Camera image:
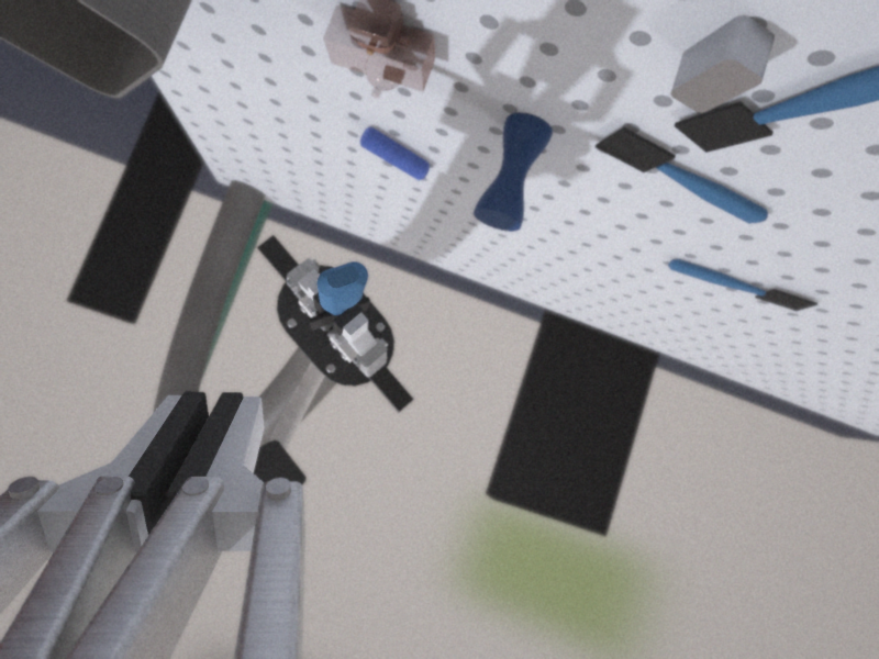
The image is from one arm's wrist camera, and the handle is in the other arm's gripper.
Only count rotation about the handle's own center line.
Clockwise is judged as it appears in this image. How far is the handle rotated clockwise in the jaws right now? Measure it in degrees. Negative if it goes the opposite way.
20
